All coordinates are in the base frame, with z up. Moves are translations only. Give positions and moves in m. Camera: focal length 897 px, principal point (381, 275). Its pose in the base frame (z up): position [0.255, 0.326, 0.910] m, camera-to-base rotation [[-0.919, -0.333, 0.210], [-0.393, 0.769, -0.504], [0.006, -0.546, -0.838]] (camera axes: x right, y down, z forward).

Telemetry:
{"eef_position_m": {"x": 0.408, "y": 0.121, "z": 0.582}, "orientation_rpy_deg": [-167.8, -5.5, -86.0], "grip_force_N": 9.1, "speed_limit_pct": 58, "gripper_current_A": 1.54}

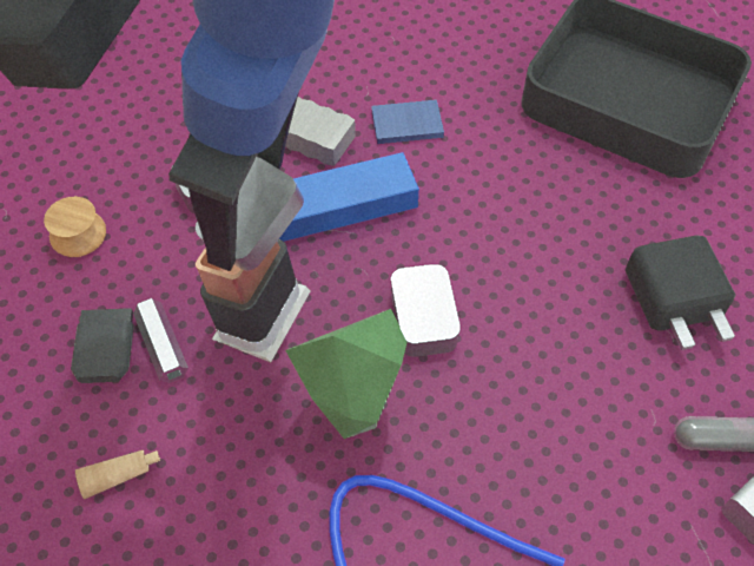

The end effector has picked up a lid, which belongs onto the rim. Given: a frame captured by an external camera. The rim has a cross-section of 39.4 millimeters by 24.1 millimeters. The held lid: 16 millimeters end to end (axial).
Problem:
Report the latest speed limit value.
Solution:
58%

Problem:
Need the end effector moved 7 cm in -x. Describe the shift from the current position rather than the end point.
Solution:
{"x": -0.070, "y": 0.000, "z": 0.000}
